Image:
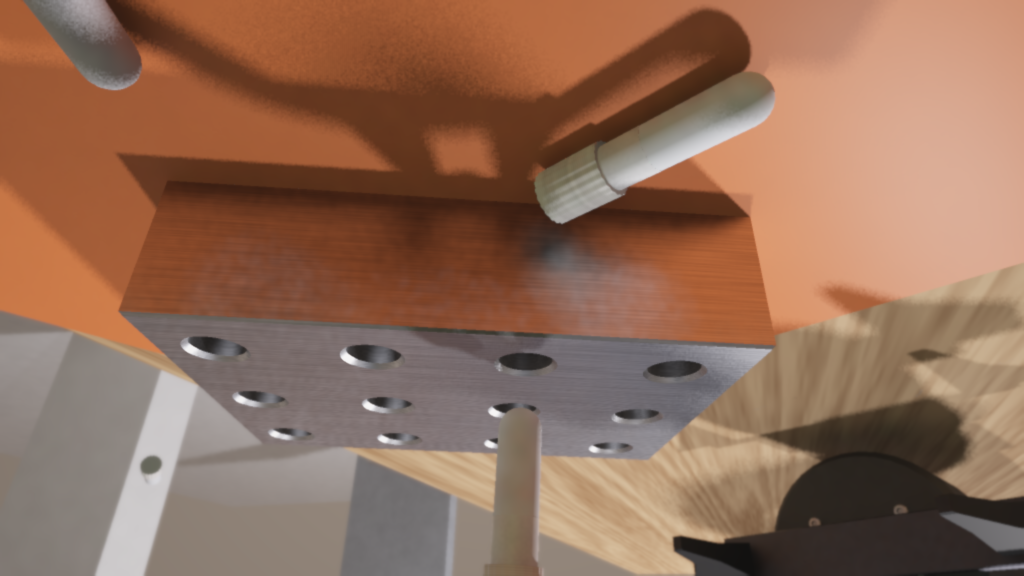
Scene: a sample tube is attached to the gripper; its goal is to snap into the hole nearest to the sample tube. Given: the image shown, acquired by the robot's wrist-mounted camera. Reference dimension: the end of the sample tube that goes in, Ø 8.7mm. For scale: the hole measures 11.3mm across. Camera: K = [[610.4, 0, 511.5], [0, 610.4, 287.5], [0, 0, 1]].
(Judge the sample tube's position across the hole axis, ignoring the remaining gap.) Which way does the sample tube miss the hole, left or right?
left
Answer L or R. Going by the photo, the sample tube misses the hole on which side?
L
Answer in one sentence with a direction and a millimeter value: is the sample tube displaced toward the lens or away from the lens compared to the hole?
It is displaced 1.2 mm away from the lens.
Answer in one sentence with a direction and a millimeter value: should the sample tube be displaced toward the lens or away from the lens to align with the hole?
It should be displaced 1.2 mm toward the lens.
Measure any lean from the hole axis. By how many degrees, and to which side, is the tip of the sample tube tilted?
1.7° to the right
